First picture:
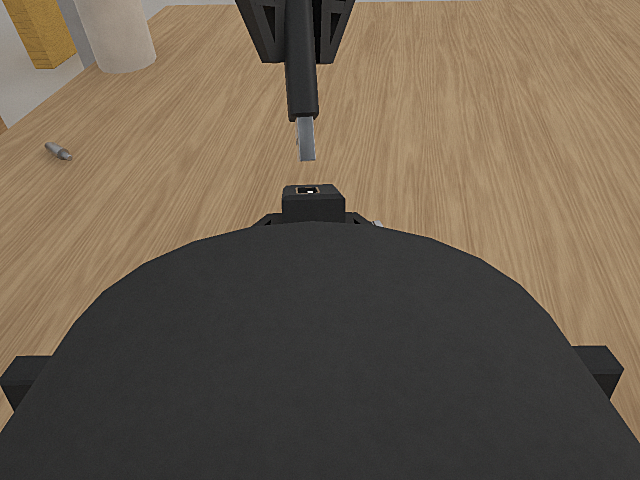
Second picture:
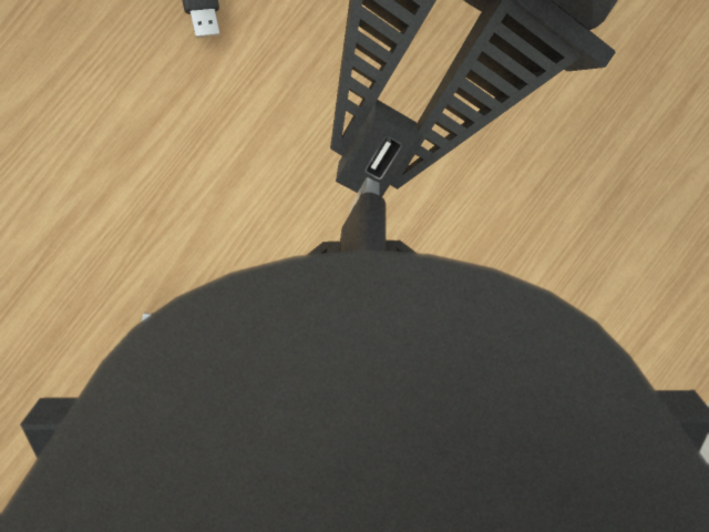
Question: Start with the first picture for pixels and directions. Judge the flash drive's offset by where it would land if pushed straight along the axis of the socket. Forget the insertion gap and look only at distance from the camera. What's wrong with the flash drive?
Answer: Too far from the camera.
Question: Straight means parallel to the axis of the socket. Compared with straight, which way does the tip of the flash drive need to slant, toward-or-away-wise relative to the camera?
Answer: Away from the camera
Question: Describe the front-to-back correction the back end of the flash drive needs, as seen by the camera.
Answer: Leaning toward the camera
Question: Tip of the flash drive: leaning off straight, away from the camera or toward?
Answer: Toward
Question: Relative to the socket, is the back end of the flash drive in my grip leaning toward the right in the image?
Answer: No
